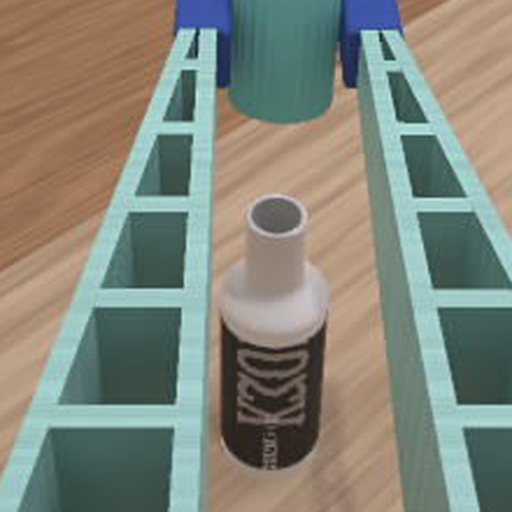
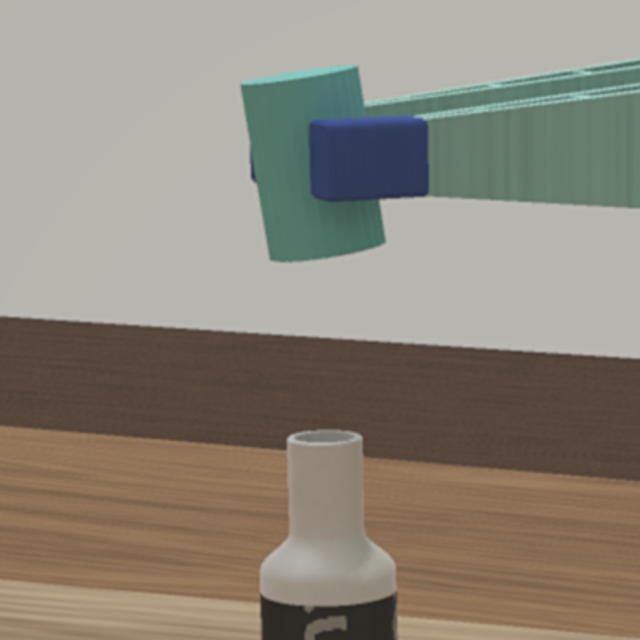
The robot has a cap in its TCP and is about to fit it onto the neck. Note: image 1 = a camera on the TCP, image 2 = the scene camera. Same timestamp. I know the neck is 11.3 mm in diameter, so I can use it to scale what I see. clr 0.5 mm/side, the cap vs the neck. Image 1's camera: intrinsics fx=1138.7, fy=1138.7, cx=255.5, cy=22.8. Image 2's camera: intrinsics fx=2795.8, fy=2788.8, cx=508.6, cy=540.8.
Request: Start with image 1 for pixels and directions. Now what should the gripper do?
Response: Swing the cap's top 8° nearer to the camera, pivoting on its bottom. Move the cap 1.2 mm further from the camera. Then push it straight on.
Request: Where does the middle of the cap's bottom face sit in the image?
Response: [279, 96]
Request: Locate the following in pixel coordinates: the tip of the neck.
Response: [276, 215]
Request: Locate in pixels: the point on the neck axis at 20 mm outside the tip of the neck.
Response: [279, 130]
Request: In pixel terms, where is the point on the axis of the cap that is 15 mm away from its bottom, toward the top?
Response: [285, 16]
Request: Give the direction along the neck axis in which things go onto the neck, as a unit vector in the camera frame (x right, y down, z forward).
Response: [-0.01, 0.82, 0.57]
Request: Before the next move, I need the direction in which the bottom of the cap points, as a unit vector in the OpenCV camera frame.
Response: [-0.05, 0.89, 0.45]
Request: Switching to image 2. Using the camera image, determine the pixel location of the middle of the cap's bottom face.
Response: [327, 250]
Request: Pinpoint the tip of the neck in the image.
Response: [324, 437]
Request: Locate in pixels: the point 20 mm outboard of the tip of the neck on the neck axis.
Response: [321, 305]
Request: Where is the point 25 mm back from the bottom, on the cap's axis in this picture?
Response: [300, 82]
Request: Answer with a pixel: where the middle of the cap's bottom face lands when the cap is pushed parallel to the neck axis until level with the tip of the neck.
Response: [332, 436]
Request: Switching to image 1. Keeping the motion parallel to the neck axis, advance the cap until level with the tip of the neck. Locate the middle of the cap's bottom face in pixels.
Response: [275, 219]
